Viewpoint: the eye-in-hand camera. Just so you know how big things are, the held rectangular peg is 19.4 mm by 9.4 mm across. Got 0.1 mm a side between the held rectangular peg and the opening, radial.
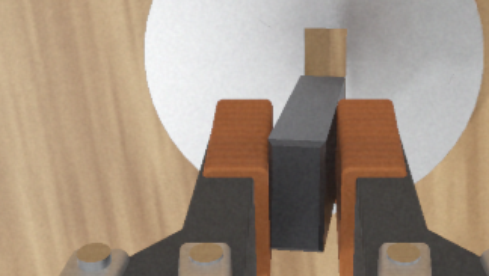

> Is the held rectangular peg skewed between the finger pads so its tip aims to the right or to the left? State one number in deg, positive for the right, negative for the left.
6.3
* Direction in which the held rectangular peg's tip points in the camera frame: [0.11, -0.27, 0.96]
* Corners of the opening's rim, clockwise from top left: (303, 27), (346, 28), (345, 109), (304, 109)
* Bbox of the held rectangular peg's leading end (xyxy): [303, 78, 341, 160]
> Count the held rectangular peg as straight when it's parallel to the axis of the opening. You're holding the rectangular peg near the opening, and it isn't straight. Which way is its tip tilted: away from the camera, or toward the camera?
away
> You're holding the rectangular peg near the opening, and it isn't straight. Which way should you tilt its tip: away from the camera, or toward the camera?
toward
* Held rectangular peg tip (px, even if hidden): (322, 119)
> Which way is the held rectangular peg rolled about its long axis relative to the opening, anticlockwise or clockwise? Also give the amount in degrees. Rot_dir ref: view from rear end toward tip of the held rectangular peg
Clockwise, 0.1 deg
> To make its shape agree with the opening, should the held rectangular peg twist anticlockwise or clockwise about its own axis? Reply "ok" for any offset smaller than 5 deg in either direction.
ok
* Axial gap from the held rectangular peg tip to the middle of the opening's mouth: 17.4 mm
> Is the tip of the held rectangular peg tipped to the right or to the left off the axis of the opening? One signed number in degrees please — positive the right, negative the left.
4.1
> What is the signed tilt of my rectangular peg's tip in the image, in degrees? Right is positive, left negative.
4.1°
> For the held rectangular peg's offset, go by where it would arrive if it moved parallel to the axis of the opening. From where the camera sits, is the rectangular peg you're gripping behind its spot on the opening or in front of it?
Behind
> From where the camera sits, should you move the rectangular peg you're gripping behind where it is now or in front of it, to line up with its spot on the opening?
In front
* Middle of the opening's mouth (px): (325, 69)
